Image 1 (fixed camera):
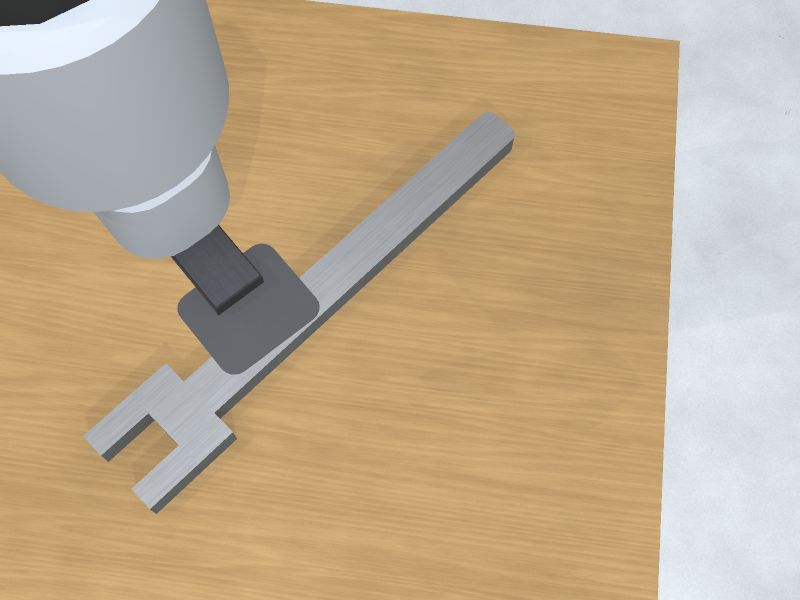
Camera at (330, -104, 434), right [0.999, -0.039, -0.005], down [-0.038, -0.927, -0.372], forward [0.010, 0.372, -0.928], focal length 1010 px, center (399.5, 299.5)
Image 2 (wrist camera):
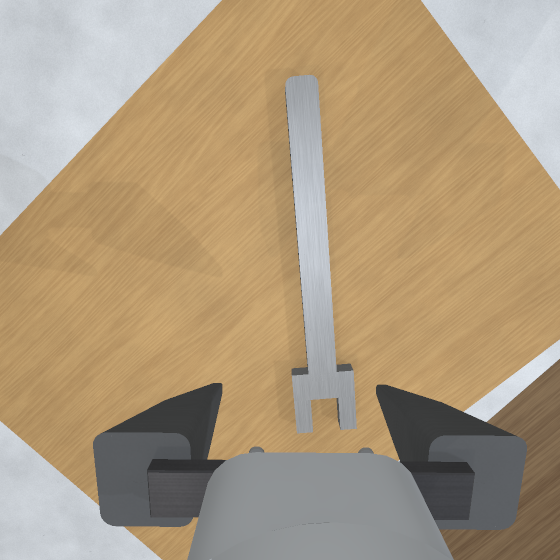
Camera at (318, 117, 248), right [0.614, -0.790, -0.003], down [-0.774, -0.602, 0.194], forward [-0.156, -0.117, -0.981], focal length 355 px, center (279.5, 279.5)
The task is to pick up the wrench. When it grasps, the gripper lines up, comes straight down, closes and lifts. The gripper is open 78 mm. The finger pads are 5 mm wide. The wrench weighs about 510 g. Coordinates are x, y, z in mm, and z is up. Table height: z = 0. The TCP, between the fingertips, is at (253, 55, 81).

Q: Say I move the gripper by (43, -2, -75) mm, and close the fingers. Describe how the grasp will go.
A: It's held firmly, and lifts cleanly.

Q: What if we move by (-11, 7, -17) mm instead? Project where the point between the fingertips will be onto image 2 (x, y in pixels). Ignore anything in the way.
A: (275, 380)

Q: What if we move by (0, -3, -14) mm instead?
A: (302, 379)

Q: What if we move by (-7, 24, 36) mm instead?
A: (246, 411)

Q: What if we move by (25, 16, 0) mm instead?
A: (304, 332)
